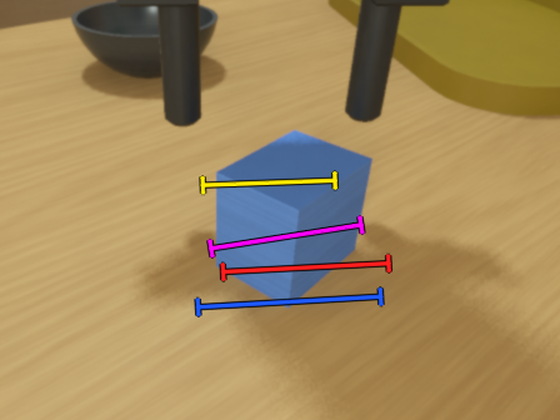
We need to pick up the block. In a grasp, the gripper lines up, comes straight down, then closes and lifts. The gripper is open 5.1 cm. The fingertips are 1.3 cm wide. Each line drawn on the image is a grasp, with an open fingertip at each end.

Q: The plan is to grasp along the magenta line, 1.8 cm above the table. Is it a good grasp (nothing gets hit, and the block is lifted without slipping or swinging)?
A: No
